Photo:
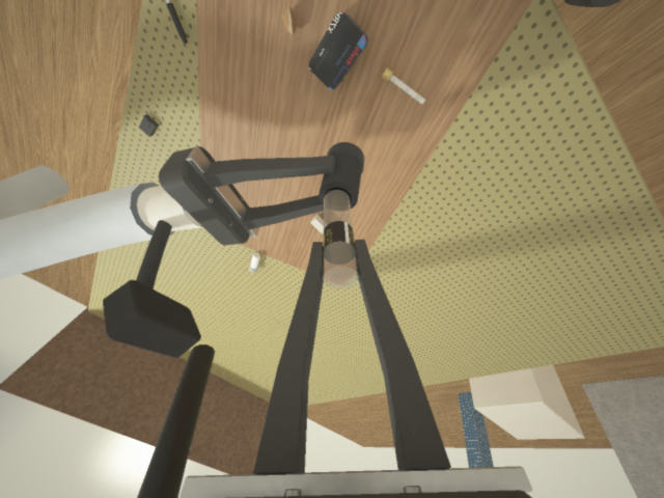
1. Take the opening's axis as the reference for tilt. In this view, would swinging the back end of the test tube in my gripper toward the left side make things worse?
No
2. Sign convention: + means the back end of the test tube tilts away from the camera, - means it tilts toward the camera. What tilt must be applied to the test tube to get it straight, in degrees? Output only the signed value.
+14
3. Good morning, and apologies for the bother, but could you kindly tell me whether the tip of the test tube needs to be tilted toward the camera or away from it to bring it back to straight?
Toward
